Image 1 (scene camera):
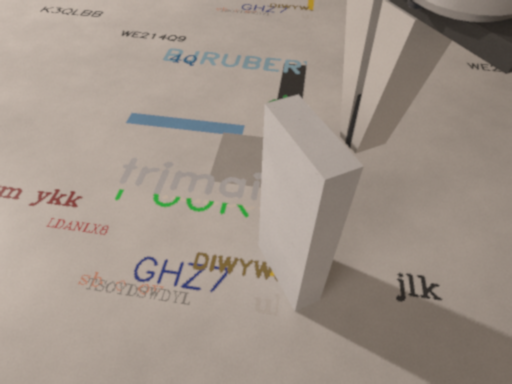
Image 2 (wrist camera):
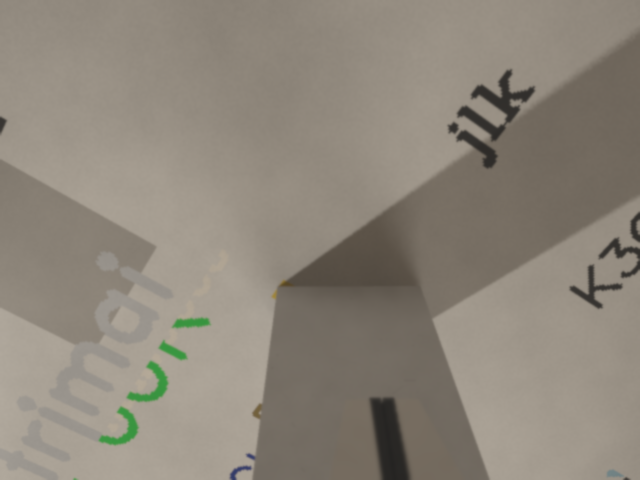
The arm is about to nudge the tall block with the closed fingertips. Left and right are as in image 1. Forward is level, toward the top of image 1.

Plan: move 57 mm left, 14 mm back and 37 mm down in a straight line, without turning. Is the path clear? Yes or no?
No
